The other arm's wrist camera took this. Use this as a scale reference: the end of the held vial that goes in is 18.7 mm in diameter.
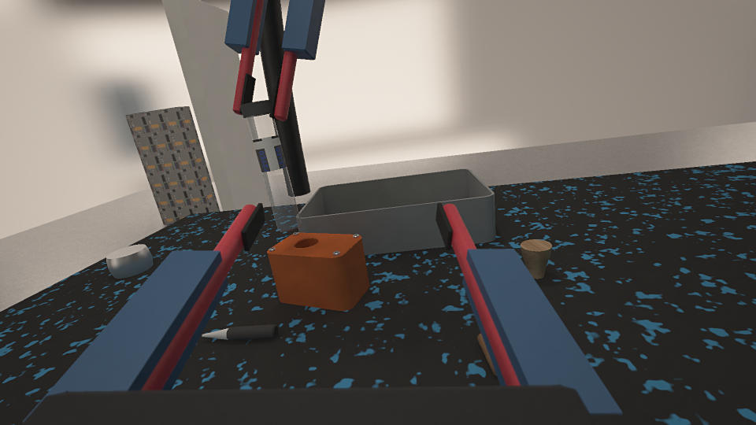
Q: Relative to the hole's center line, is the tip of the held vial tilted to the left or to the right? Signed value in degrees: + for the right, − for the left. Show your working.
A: Tip at (290, 227)
50 mm back along its center line: (273, 165)
If it were straight, that would be at (275, 165)
The difference has a component of 2.7 px to the left
At about 1.38 px/mm, that's 2.7 / 1.38 = 2.0 mm
Its upper end leans asin(2.0 / 50) = 2° that way, so its tip points to the right
Final answer: 2
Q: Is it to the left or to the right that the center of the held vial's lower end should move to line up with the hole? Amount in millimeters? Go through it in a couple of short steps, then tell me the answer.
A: Tip at (290, 227), hole at (306, 242)
Gap along the axis ≈ 17.0 mm
Pushed straight in, it lands at (294, 247)
Its miss has a component of 12.5 px to the left
Scale that way ≈ 1.26 px/mm
Offset = 12.5 / 1.26 = 9.9 mm
Final answer: 9.9 mm right
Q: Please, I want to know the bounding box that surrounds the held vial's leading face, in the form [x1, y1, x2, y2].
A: [279, 224, 300, 231]
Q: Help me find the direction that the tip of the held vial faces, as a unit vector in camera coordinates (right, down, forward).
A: [0.19, 0.94, 0.27]
